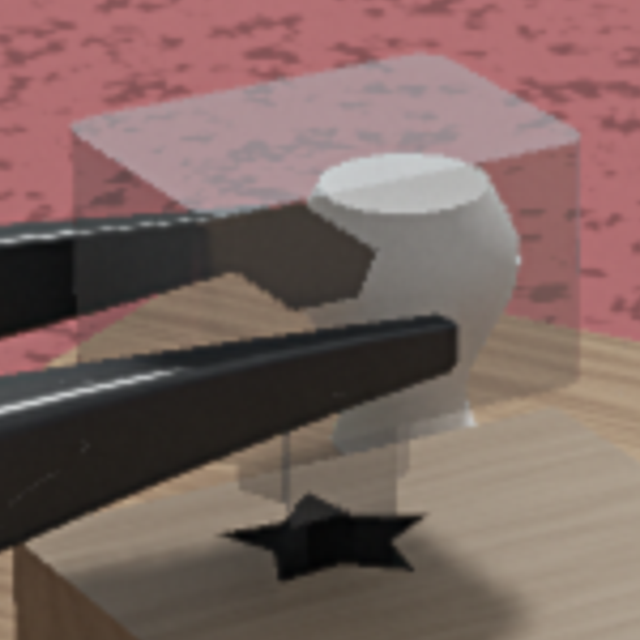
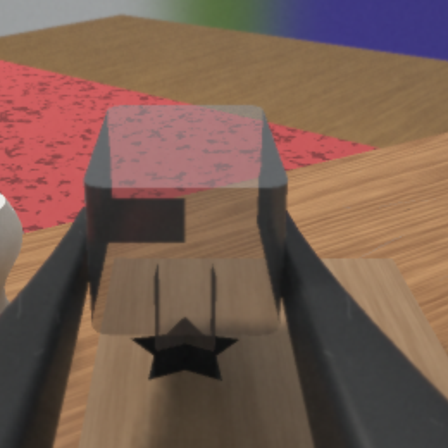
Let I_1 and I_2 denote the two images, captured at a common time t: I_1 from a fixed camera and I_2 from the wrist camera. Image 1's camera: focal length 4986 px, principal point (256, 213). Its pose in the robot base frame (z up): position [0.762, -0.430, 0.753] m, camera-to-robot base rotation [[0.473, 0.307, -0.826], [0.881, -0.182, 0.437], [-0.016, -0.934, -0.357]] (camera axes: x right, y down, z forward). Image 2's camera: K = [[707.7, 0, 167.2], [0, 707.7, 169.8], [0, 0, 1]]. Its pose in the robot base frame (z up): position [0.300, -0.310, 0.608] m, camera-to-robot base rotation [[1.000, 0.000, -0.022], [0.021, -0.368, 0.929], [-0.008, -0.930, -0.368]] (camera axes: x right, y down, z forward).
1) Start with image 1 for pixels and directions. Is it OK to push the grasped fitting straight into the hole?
Yes. It's lined up and straight, so push it straight in.
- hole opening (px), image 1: (329, 538)
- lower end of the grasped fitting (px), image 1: (328, 494)
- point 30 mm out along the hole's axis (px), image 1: (326, 298)
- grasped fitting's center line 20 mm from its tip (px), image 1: (326, 334)
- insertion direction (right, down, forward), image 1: [0.02, 0.93, 0.36]
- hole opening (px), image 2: (184, 349)
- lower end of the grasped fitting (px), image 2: (185, 328)
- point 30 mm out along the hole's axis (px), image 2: (185, 230)
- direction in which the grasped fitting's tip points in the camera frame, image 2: [0.01, 0.93, 0.37]
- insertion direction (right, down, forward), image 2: [0.01, 0.93, 0.37]
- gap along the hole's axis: 6 mm
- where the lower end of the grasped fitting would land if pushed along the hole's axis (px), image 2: (184, 349)
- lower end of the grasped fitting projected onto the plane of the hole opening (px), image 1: (329, 538)
